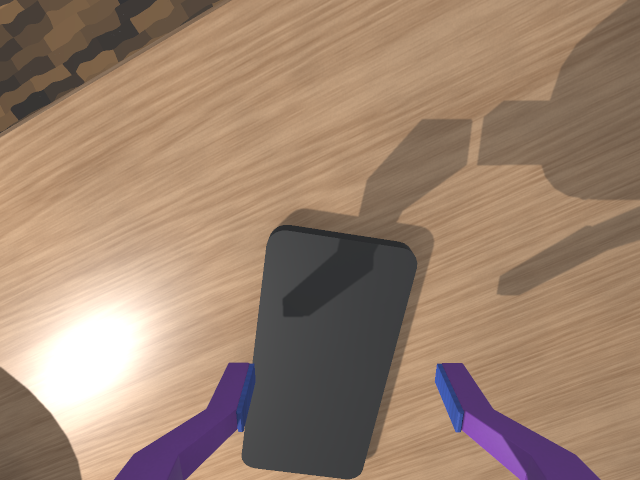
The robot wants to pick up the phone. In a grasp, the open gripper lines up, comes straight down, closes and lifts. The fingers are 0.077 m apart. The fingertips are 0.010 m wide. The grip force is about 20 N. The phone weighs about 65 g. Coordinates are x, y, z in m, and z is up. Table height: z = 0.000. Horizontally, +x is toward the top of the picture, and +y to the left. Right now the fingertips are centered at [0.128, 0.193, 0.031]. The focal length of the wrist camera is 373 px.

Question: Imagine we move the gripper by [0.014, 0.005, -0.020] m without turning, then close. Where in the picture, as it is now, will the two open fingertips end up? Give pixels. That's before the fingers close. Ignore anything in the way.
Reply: [251, 318] and [416, 318]

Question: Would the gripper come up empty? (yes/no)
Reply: yes
